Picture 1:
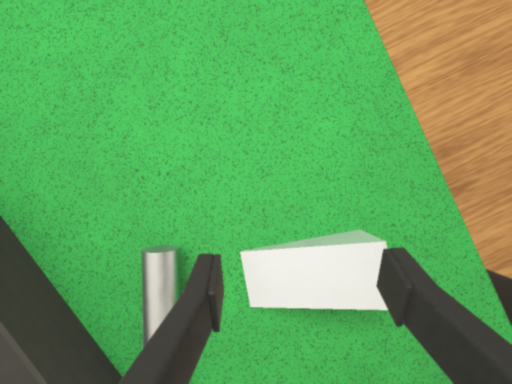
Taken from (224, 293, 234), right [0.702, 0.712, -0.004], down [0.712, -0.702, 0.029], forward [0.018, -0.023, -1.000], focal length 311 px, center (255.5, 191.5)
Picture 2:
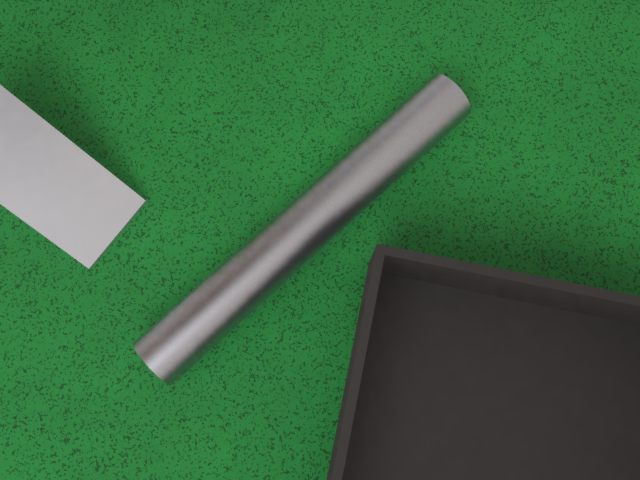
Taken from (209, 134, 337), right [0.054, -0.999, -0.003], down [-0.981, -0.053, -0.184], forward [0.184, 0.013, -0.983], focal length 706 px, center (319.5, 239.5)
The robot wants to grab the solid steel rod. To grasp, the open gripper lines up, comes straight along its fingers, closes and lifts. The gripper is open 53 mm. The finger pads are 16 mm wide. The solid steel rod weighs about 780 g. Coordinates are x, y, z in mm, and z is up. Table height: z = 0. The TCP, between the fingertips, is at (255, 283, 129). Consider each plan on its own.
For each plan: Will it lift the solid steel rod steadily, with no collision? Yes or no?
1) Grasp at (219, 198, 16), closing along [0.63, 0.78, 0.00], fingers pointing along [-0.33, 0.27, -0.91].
No
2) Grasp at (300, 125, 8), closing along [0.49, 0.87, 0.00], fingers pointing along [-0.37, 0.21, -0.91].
No
